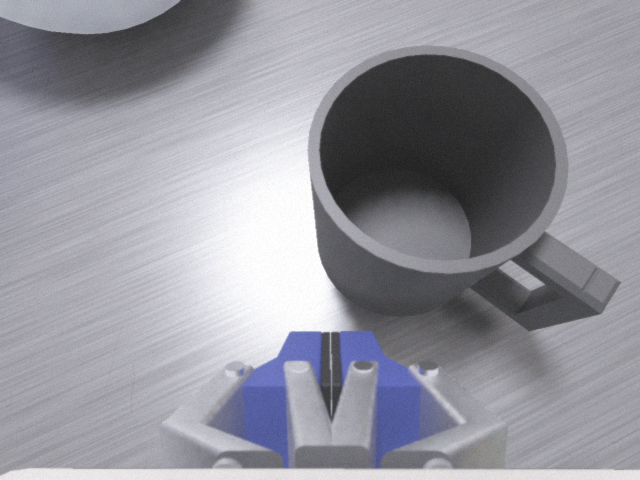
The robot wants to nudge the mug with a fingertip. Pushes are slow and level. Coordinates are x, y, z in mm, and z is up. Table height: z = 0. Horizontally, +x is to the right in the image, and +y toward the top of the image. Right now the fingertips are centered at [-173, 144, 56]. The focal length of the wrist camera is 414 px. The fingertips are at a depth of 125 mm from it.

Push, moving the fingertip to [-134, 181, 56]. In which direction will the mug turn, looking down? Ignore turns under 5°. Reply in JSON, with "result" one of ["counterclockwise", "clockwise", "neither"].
{"result": "counterclockwise"}

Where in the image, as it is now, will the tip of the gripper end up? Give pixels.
[450, 249]
